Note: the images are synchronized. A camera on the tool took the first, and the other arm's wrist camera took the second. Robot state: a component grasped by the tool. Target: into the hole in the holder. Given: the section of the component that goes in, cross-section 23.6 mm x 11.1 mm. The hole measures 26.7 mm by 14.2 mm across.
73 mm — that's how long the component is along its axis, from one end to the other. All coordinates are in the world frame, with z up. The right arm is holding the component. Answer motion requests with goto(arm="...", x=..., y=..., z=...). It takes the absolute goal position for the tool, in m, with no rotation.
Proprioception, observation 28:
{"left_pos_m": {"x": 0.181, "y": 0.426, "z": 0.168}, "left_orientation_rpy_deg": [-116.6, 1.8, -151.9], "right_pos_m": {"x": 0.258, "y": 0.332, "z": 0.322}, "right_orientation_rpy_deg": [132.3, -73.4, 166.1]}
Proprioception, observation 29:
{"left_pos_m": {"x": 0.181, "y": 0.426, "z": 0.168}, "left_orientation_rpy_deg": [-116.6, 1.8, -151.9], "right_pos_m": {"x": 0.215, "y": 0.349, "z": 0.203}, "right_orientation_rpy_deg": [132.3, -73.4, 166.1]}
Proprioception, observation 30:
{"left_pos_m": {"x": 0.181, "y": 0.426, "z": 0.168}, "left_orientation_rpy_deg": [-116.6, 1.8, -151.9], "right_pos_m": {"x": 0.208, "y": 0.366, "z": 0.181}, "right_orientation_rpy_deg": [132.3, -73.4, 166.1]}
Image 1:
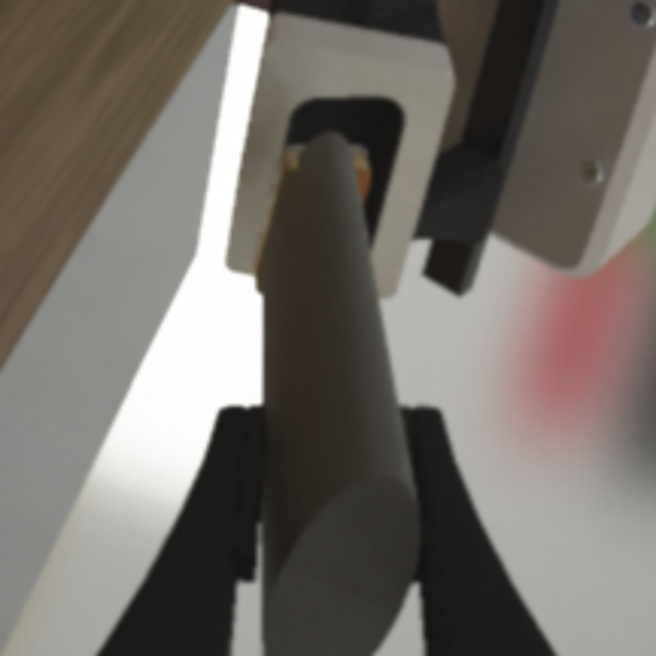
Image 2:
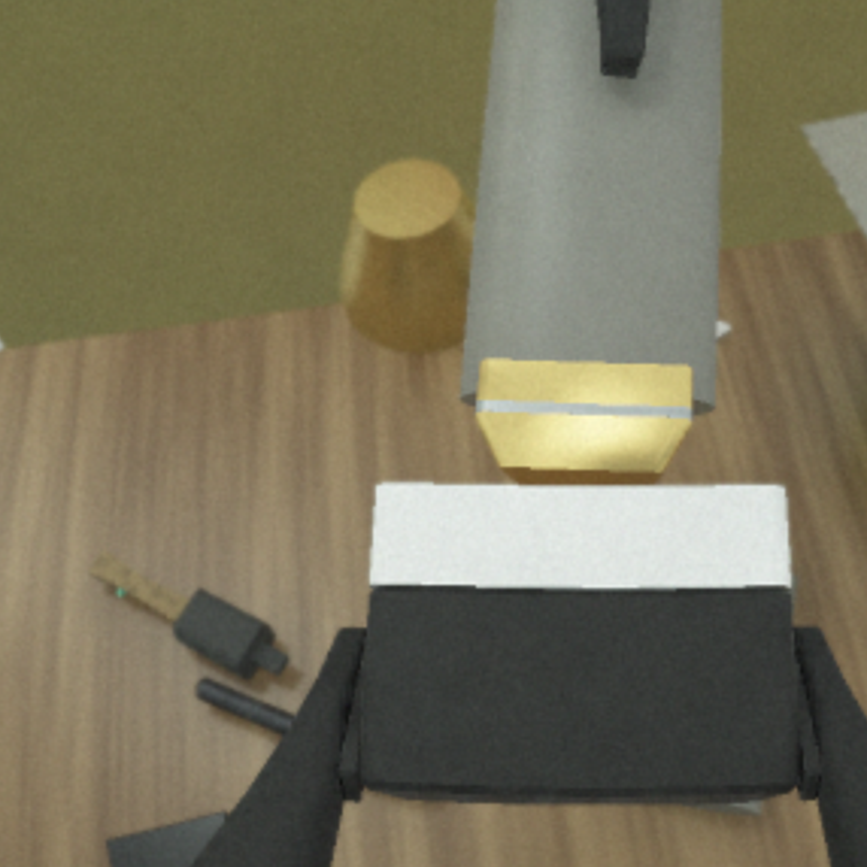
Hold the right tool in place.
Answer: goto(arm="right", x=0.208, y=0.366, z=0.181)
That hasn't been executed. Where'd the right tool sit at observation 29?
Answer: {"x": 0.215, "y": 0.349, "z": 0.203}
